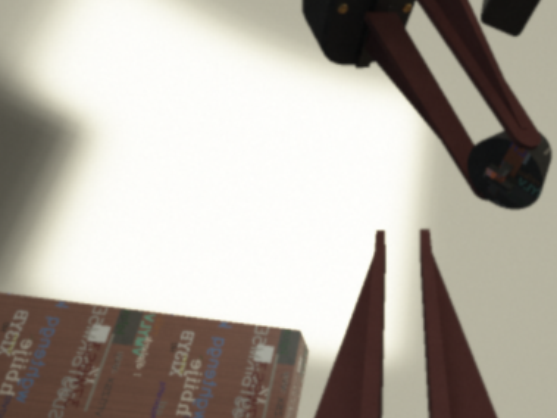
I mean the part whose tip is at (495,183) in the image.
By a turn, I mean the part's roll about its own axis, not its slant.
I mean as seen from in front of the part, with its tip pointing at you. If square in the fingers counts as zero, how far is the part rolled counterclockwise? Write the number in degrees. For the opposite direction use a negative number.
8
